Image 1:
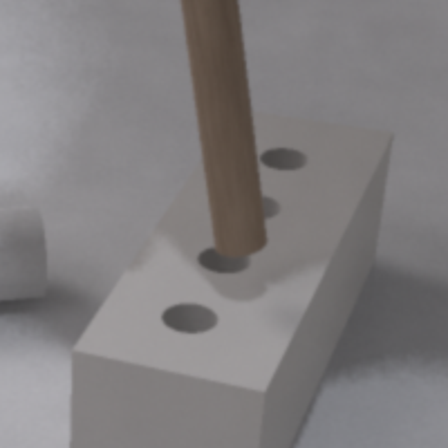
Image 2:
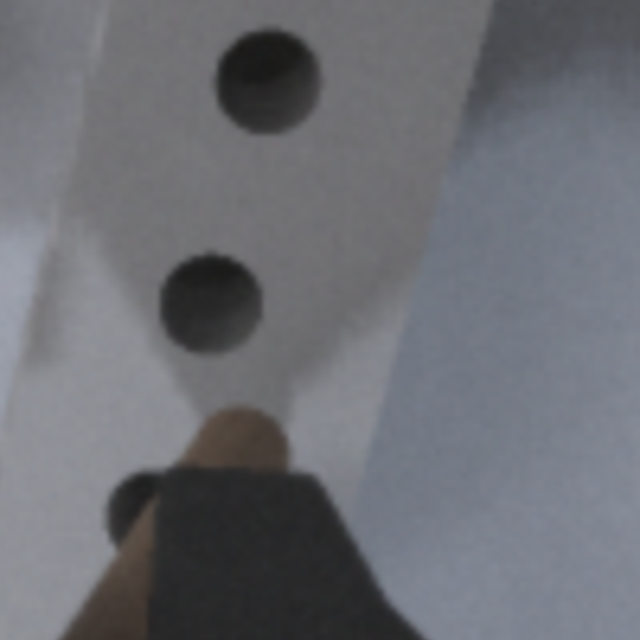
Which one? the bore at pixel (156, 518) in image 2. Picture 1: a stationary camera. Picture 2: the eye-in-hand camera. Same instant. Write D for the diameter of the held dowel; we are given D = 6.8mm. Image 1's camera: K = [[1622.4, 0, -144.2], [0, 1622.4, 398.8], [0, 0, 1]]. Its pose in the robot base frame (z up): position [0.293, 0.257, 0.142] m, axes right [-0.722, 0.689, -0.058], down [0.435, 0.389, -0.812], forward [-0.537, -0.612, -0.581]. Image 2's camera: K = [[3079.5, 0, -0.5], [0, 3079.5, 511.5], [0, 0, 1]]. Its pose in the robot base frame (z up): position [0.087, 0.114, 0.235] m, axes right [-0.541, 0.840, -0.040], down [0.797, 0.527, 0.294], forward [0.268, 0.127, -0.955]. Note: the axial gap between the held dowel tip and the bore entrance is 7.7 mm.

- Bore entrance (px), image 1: (189,318)
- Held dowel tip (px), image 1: (241,244)
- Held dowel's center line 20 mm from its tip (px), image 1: (223,106)
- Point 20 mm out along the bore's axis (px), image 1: (199,184)
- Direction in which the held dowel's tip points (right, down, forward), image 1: [0.24, 0.82, 0.52]
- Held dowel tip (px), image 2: (241,454)
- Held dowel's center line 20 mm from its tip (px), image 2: (192,536)
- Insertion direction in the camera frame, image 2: [0.04, -0.29, 0.96]
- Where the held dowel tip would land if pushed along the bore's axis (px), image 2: (237,424)
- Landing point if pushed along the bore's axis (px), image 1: (236,293)

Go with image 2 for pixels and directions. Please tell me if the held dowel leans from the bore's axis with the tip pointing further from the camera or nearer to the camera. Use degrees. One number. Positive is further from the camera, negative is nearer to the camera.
2

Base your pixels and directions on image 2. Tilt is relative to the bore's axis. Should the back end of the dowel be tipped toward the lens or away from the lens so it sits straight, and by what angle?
Away from the lens, 2°

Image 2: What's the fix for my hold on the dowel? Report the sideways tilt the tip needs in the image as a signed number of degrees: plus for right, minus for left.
-11°

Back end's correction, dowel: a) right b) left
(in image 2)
a

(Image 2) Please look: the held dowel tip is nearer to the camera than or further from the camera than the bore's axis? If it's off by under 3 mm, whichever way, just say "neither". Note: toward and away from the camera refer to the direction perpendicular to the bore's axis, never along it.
Nearer

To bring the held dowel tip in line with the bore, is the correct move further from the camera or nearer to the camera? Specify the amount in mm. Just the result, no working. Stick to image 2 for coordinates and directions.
Further, 6.5 mm

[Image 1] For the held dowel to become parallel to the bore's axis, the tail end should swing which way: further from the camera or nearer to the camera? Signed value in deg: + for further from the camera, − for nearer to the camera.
-1
